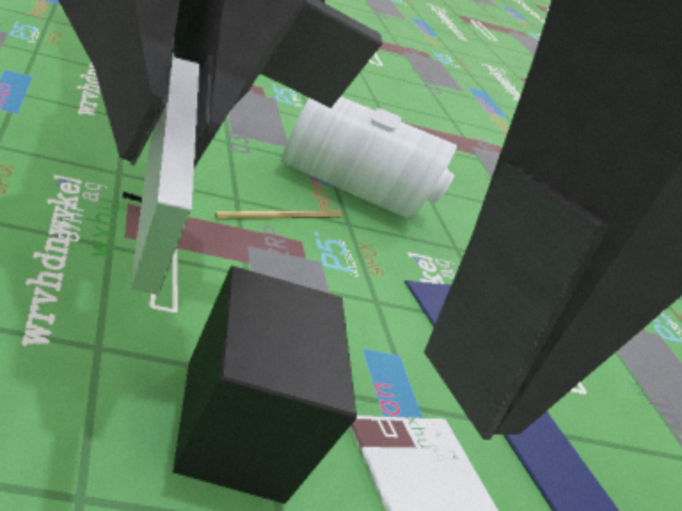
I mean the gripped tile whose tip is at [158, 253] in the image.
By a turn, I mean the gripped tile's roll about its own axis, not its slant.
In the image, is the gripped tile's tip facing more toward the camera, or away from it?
toward
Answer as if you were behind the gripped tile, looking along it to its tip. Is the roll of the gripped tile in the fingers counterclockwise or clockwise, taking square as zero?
clockwise
